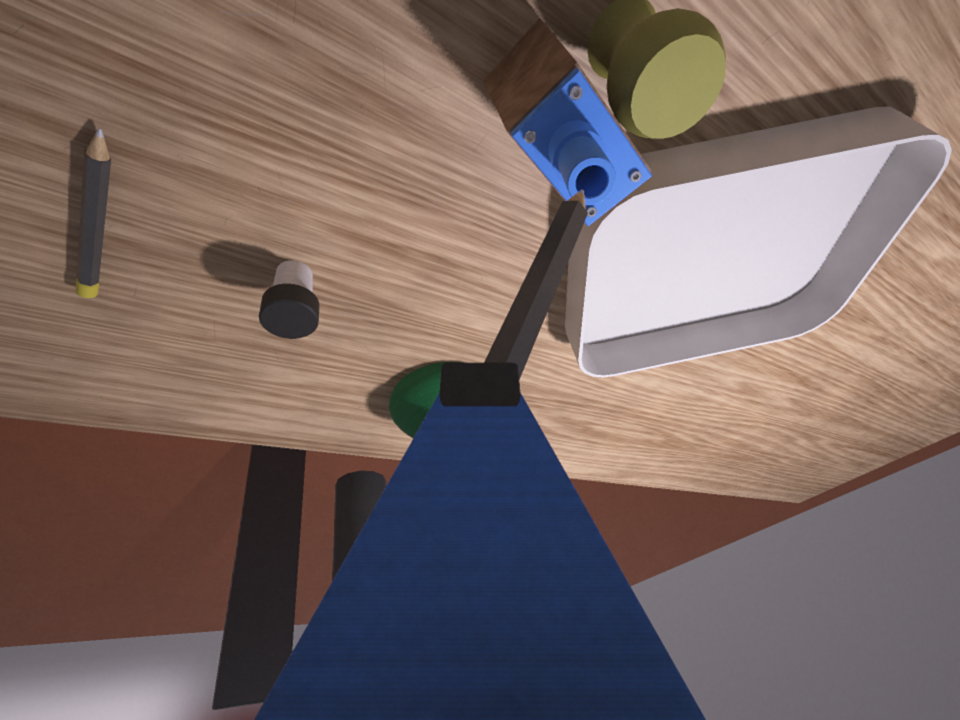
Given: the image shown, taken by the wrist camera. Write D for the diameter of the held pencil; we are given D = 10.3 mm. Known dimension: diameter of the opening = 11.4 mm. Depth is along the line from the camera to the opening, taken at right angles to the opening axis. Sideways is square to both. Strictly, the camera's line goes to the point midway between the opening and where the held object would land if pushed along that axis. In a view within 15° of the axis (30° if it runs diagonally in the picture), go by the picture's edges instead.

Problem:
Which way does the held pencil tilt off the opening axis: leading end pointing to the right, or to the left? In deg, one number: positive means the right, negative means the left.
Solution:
+23

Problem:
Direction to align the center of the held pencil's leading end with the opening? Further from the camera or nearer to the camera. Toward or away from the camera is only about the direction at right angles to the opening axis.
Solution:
further

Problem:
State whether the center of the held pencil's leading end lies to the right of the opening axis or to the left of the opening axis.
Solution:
left
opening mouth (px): x=591, y=181
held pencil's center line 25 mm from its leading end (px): x=563, y=232
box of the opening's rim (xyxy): [575, 165, 607, 197]
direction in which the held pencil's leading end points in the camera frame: [0.36, -0.73, 0.59]
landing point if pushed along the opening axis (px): x=577, y=180
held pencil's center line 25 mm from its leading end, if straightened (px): x=596, y=222
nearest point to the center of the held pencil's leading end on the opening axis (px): x=597, y=192
